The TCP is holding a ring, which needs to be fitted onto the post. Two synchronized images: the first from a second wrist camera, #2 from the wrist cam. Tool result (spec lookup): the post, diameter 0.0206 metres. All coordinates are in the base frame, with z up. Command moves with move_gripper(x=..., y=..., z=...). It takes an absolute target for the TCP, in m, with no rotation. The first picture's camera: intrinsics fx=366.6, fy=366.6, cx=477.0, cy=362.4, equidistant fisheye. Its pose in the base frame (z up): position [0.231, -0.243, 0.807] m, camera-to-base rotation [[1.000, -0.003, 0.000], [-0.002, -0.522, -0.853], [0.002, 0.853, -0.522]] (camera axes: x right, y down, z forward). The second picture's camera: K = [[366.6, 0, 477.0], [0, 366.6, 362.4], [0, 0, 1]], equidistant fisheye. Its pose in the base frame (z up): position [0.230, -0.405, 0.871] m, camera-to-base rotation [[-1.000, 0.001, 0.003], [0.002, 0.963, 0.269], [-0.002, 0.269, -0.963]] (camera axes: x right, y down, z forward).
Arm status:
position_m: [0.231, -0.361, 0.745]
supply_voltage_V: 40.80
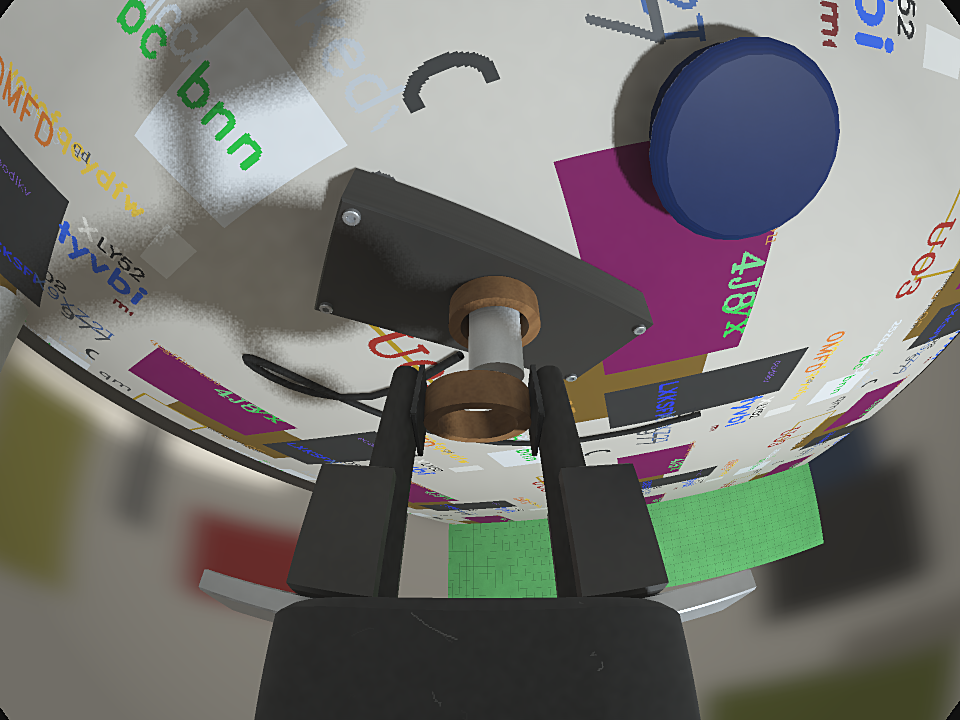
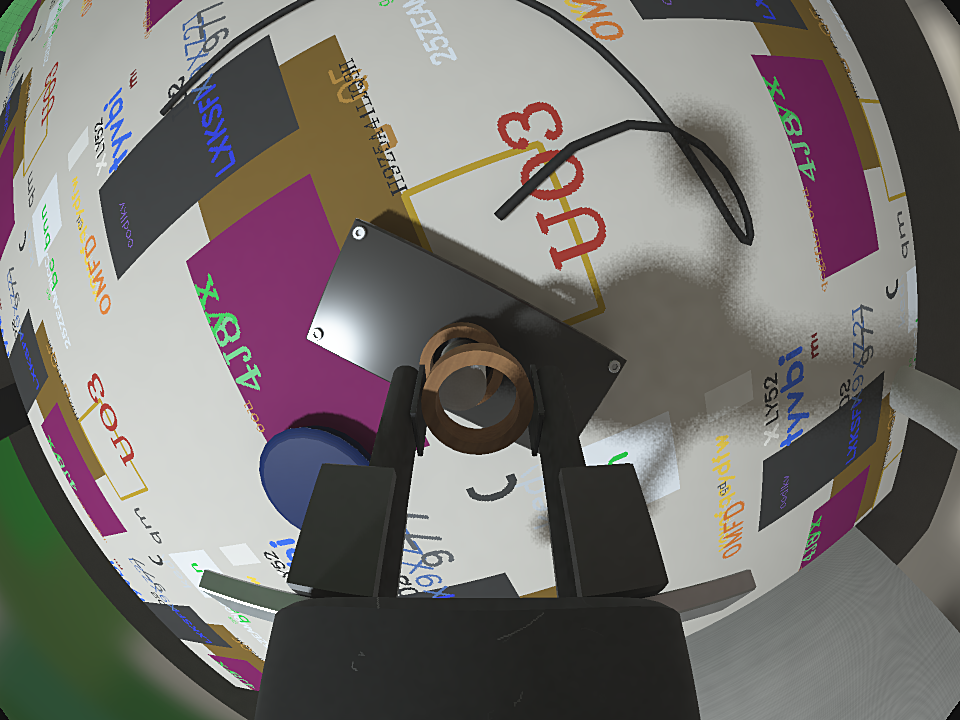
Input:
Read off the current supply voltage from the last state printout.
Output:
40.80 V
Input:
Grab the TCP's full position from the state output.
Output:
[0.231, -0.361, 0.745]
